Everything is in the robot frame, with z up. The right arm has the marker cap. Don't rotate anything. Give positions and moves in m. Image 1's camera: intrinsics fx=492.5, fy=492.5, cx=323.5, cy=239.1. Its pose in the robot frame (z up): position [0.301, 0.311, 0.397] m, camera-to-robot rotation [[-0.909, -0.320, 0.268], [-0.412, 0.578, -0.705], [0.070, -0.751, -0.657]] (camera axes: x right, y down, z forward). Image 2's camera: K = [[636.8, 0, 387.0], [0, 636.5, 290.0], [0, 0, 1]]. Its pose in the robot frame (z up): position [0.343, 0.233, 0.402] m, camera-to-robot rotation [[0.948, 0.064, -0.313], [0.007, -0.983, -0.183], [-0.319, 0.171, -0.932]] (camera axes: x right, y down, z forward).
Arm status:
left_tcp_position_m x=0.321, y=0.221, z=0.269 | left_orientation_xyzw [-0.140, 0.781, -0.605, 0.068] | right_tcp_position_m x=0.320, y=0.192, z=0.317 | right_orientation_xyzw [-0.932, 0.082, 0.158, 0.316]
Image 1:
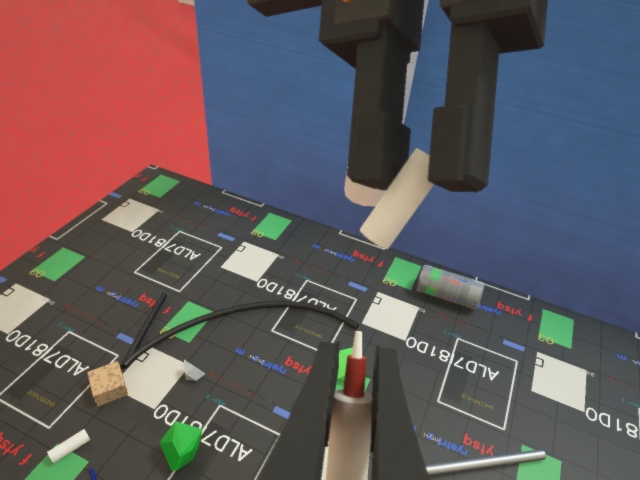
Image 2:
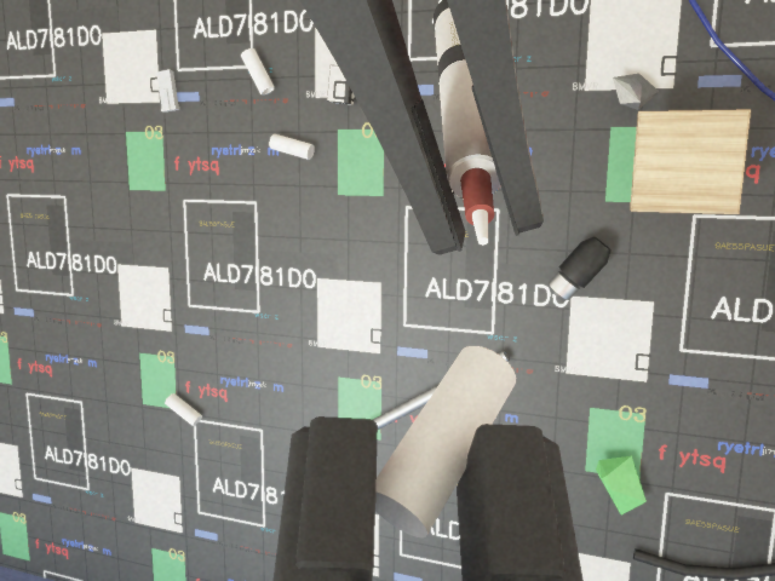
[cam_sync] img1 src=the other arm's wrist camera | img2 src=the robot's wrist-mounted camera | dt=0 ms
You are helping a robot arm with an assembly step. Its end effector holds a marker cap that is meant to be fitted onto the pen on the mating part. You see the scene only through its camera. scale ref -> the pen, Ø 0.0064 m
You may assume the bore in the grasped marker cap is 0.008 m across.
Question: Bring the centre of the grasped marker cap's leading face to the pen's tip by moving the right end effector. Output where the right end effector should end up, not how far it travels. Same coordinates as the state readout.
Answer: x=0.315, y=0.211, z=0.297

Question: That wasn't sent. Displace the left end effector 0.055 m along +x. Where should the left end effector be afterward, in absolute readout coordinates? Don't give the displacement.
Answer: x=0.376, y=0.221, z=0.269
